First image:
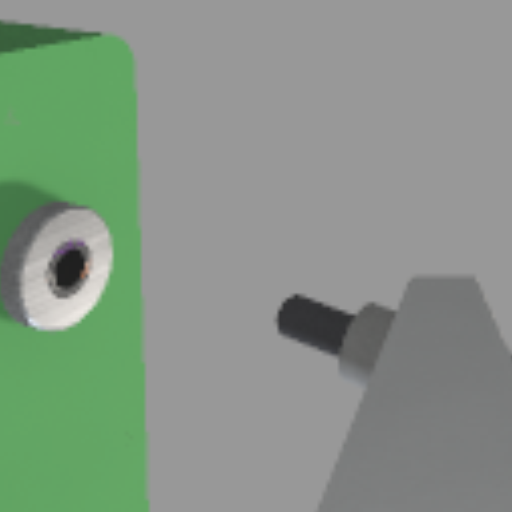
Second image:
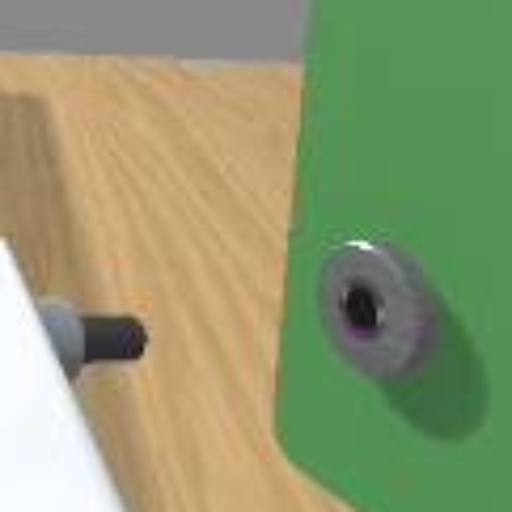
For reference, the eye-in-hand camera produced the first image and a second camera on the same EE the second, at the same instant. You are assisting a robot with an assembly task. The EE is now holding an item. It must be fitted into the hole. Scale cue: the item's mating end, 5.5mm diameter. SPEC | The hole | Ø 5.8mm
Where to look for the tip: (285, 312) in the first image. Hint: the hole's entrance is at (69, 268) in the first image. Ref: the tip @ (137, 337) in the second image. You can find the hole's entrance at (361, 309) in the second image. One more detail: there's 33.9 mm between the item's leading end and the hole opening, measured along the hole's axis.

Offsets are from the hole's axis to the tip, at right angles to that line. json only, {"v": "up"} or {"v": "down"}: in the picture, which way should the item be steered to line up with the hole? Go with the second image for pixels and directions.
{"v": "down"}
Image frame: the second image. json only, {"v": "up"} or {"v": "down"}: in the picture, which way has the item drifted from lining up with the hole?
{"v": "up"}
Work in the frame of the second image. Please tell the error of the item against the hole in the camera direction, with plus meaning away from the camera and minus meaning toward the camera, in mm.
+2 mm
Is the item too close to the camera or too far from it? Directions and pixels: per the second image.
Too far
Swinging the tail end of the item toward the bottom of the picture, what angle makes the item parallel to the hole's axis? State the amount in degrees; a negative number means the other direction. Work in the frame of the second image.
6
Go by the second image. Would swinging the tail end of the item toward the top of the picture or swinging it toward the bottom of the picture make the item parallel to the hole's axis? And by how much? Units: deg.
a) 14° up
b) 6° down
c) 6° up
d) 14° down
b
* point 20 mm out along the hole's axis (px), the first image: (184, 298)
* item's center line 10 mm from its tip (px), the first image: (352, 338)
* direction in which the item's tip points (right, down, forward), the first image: [-0.89, -0.25, 0.38]
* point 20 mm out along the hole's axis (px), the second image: (242, 330)
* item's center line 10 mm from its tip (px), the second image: (68, 339)
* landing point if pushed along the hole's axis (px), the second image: (346, 301)
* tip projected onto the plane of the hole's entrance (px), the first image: (83, 262)
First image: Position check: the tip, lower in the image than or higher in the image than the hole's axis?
higher
